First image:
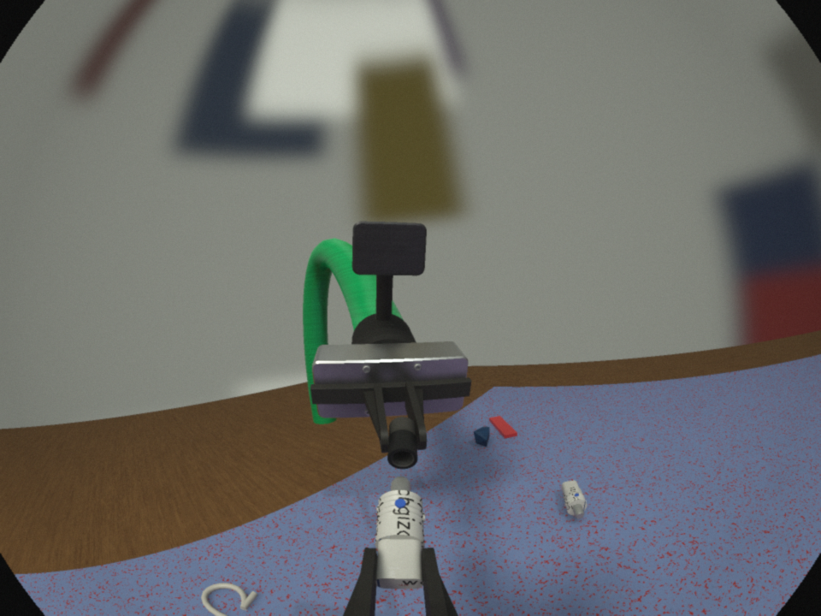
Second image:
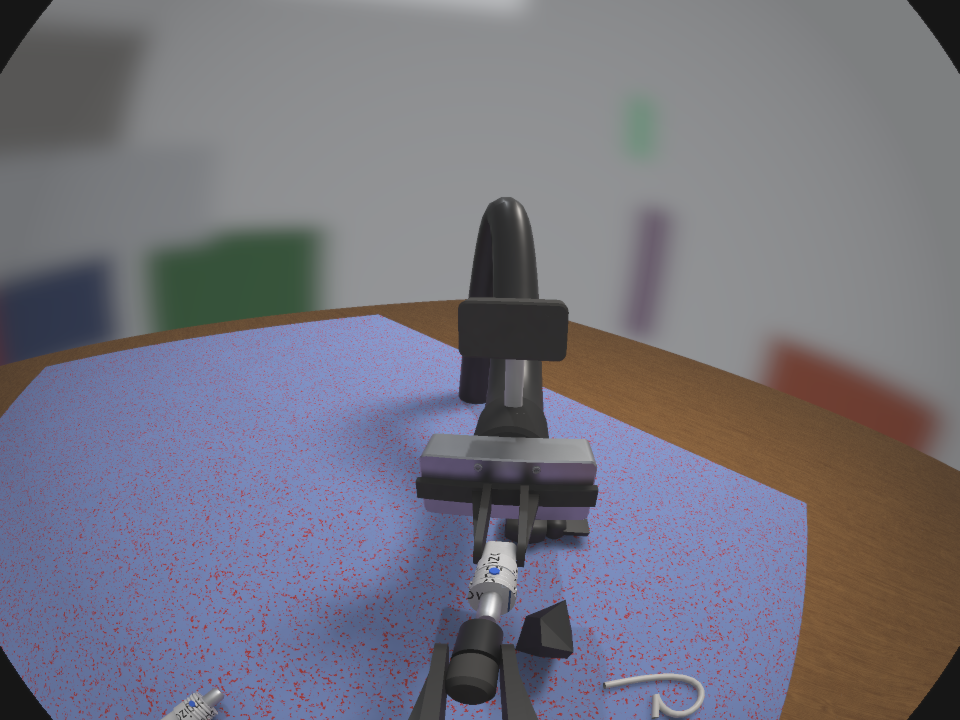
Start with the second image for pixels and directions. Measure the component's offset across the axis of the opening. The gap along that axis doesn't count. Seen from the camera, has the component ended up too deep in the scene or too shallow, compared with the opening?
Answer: Too deep
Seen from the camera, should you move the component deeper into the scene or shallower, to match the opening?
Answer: Shallower
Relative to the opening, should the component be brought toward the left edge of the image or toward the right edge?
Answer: It should be brought toward the left edge.
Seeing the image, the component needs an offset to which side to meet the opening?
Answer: The left
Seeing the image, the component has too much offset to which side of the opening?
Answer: The right
